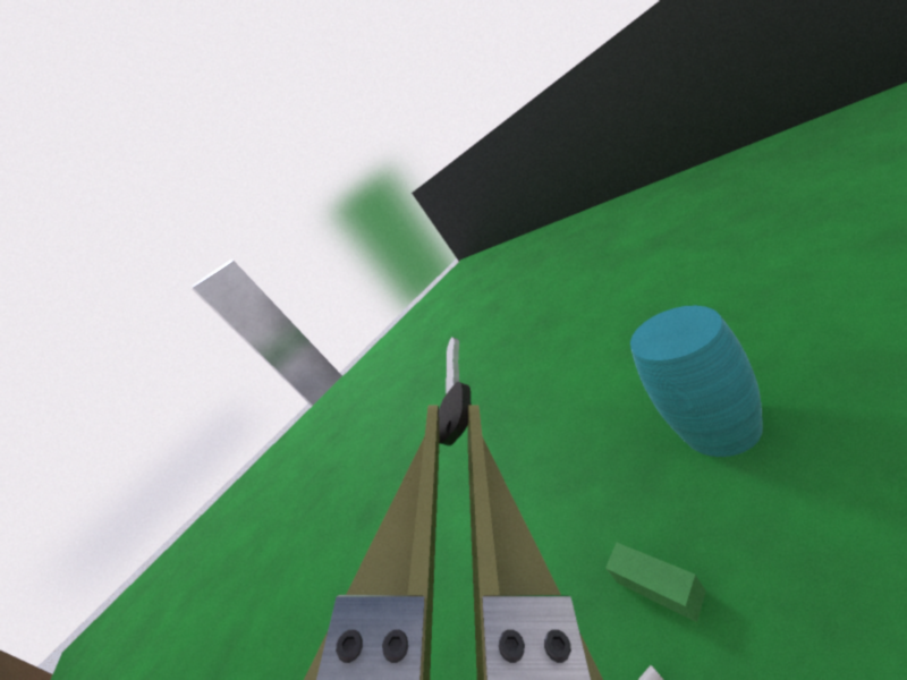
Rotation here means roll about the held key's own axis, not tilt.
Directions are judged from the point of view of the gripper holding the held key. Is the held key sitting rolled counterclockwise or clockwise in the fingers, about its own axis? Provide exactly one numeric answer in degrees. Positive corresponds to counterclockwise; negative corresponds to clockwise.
-27

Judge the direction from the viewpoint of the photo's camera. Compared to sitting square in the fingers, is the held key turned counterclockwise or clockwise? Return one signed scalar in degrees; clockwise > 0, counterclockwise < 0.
27

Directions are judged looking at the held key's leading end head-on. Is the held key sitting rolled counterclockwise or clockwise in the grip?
Counterclockwise

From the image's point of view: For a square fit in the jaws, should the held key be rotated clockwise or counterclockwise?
Counterclockwise
